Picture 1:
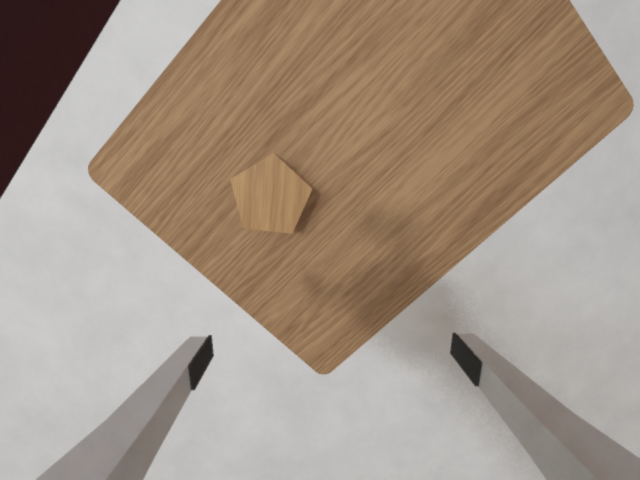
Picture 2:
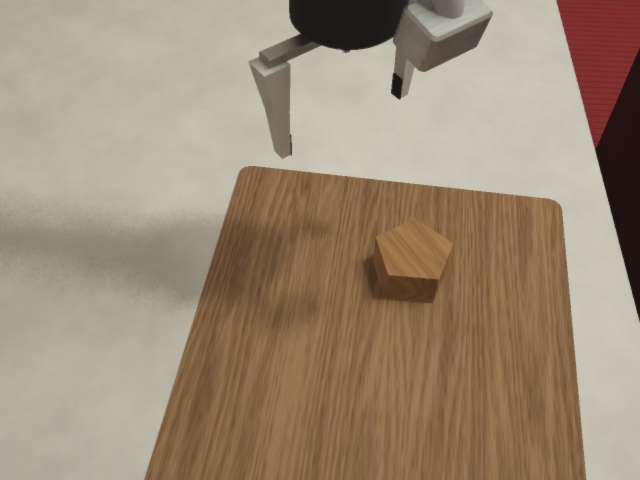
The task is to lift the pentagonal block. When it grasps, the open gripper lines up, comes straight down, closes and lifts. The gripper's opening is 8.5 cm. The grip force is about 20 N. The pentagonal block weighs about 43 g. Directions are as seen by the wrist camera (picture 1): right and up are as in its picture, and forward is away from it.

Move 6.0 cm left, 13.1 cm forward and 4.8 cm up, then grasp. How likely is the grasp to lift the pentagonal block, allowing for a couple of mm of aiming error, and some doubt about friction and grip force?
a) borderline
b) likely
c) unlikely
c
